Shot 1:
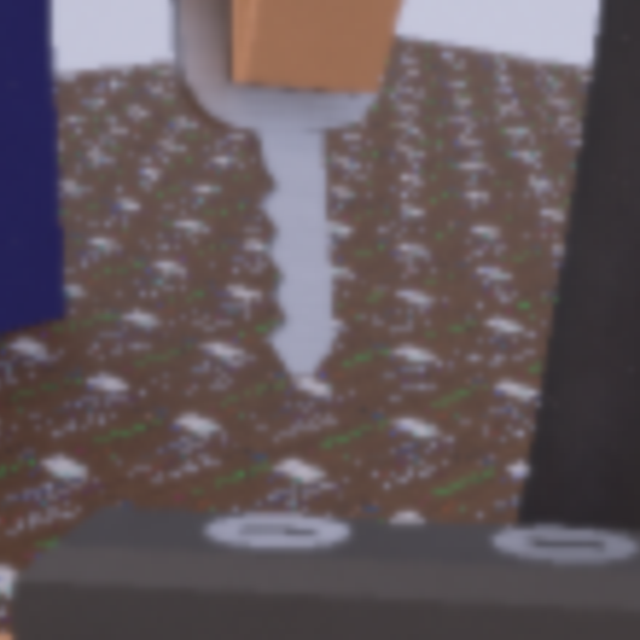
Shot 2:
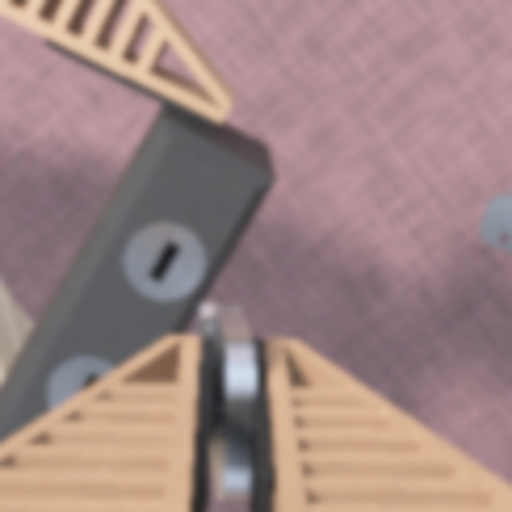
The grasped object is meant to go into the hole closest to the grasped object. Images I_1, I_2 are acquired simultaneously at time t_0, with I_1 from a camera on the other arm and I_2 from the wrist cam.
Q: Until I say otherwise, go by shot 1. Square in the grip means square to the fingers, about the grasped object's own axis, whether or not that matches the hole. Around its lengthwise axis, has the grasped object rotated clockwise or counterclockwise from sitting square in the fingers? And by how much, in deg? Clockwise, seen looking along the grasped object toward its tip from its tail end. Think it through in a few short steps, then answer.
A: Across its tip, its midline runs from [288, 375] to [308, 373]
Square in the fingers, that would run from [288, 375] to [308, 373]
So it's rolled about 0°
Answer: 0 deg
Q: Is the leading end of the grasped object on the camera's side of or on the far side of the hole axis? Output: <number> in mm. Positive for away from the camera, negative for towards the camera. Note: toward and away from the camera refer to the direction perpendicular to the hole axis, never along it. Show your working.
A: Shot 1: tip at [298, 374], hole at [278, 530]
Shot 2: tip at [205, 316], hole at [164, 261]
Let g be the gap along the axis, d the offset away from shot 1's camera, and s the offset to the right in shot 1
s ≈ 1.3 mm
In shot 1 it looks 13.9 mm out along the axis: 0.98 g + 0.22 d = 13.9
In shot 2 it looks 6.6 mm across the axis (right is positive): 0.96 d - 0.27 s = 6.6
Solving: g = 12.6 mm, d = 7.2 mm
Answer: 7.2
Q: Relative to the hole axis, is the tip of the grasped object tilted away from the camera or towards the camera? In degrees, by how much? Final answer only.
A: towards, 3 deg
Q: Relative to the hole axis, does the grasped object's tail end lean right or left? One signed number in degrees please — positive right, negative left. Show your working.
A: Tip at [298, 374]
20 mm back along its center line: [286, 152]
If it were straight, that would be at [306, 151]
The difference has a component of 20.1 px left
At about 11.25 px/mm, that's 20.1 / 11.25 = 1.8 mm
Its tail end leans asin(1.8 / 20) = 5° that way, so its tip points right
Answer: -5
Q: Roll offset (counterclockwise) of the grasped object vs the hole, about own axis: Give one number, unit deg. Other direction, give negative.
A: 28
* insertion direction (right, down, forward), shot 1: [-0.04, 1.00, 0.06]
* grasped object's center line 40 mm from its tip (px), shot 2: [239, 431]
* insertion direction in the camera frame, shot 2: [-0.05, -0.16, 0.99]
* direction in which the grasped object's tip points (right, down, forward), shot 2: [-0.14, -0.10, 0.98]
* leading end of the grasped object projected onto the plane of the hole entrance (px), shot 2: [205, 286]
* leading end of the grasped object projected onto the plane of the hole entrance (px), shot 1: [294, 513]
